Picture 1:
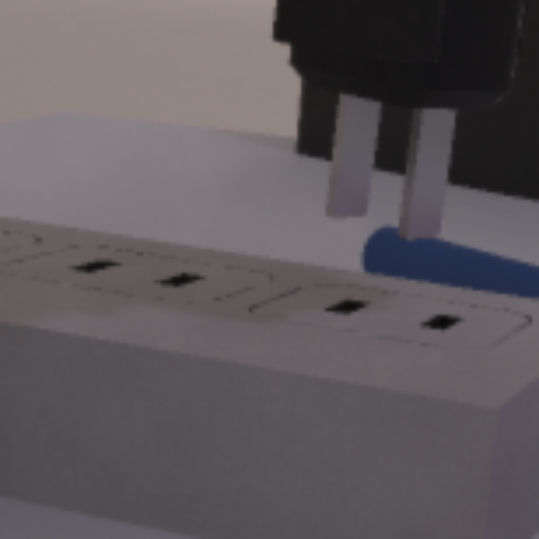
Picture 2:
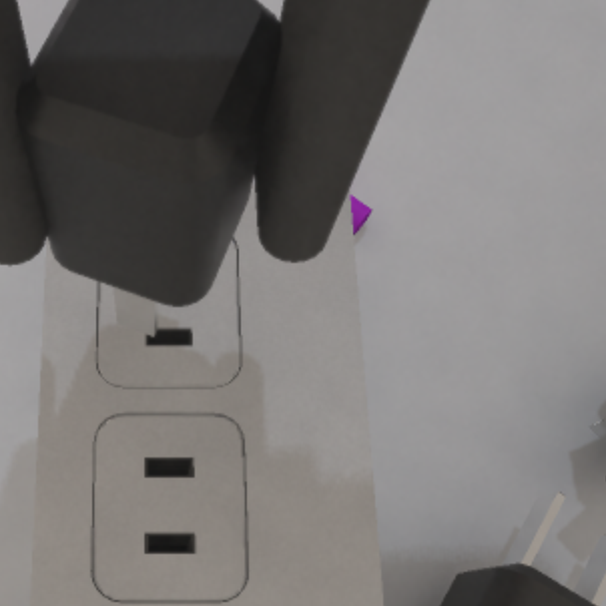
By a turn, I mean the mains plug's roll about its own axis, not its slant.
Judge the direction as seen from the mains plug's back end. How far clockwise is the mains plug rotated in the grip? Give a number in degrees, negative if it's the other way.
22
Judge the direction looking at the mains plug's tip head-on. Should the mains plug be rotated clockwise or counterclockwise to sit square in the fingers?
clockwise
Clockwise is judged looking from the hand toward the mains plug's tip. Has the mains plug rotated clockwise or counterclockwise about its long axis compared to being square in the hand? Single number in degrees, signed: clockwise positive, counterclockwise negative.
22
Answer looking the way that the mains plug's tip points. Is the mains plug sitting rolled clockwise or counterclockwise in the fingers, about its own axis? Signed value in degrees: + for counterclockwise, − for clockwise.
-22
